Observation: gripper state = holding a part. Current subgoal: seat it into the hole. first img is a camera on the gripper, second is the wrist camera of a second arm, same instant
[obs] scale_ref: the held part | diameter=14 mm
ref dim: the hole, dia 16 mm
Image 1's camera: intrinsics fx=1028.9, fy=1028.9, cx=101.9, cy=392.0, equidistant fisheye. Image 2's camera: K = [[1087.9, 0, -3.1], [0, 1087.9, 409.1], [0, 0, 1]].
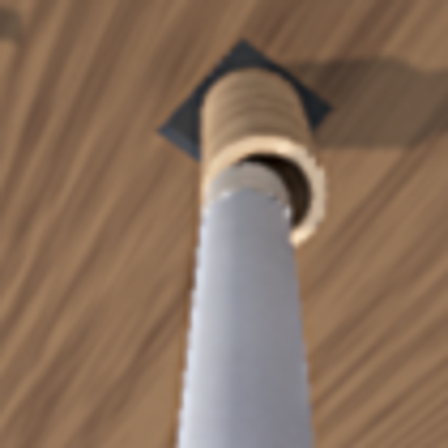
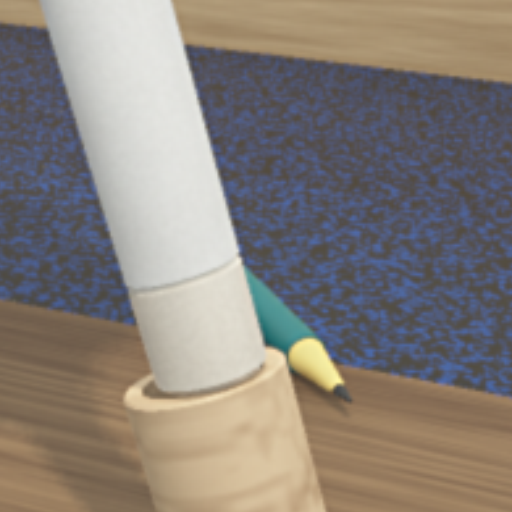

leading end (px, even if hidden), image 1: [246, 200]
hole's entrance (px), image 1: [265, 196]
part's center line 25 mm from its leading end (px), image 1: [246, 259]
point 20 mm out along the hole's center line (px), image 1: [272, 243]
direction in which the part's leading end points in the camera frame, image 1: [0.12, -0.51, 0.85]
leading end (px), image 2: [212, 376]
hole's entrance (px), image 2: [202, 375]
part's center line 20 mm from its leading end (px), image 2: [168, 223]
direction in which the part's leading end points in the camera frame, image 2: [0.32, 0.91, 0.27]
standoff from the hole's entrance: 0.4 mm
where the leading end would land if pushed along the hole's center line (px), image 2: [213, 379]
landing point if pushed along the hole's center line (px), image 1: [246, 200]
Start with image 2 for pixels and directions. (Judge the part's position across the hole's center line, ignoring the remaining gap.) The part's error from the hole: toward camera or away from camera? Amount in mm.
Toward camera, 3.0 mm.
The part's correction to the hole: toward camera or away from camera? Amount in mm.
Away from camera, 3.0 mm.
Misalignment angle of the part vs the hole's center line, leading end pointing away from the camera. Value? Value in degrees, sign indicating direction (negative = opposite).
+2
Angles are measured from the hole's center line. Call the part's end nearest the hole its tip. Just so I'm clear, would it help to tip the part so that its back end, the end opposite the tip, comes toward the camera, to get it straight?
No
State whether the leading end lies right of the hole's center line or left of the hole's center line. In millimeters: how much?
1.3 mm right
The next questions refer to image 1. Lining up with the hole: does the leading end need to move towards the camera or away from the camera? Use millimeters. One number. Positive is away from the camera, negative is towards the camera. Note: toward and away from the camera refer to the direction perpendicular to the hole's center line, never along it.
-0.2
